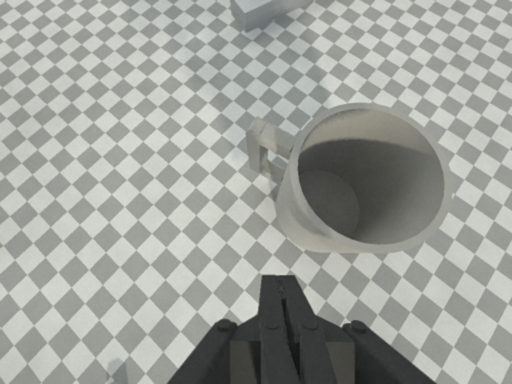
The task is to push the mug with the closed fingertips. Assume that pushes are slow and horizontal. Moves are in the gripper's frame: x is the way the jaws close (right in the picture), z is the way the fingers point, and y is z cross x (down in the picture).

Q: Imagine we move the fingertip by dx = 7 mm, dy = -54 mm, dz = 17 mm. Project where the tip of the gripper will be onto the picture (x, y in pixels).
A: [288, 187]

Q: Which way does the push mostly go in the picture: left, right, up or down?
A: up

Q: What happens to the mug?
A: It slides, and turns clockwise by about 25° (seen from above).

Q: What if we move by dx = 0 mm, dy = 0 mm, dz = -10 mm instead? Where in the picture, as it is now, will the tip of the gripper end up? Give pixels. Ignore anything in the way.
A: [280, 301]

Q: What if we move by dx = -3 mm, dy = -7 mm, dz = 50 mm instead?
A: [268, 249]
